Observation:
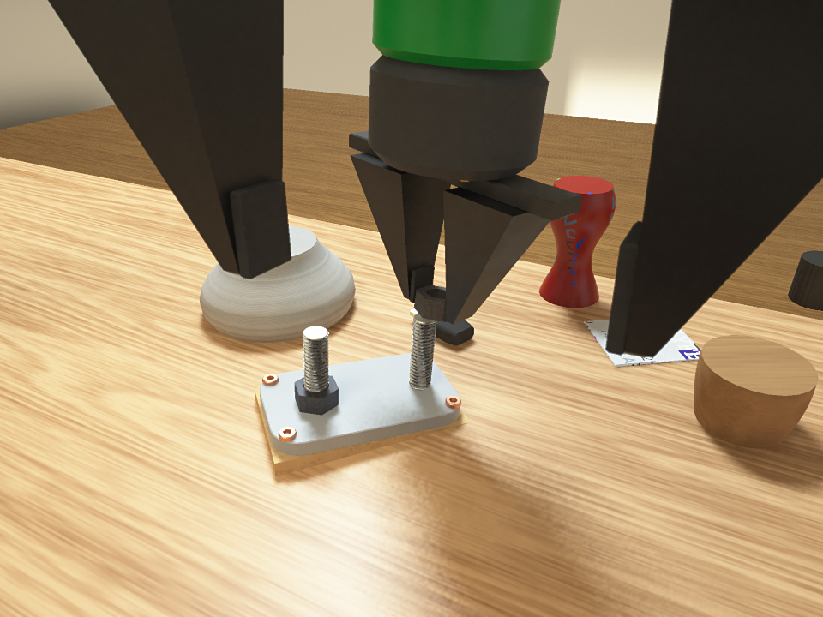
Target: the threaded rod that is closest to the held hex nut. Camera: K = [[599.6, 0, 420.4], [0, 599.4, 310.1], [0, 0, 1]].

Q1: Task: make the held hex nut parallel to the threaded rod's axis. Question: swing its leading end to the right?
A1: Yes

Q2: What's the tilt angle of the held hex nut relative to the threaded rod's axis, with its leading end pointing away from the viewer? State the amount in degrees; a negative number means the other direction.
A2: -5

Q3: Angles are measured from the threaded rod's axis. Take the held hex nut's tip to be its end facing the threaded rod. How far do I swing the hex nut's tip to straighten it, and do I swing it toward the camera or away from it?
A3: 5°, away from the camera
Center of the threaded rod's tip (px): [425, 317]
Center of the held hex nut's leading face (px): [435, 312]
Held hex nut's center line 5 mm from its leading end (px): [437, 301]
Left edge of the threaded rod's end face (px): [413, 316]
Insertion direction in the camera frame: [-0.07, 0.88, 0.47]
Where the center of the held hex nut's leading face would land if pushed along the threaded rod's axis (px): [435, 320]
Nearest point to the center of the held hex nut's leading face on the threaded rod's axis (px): [425, 309]
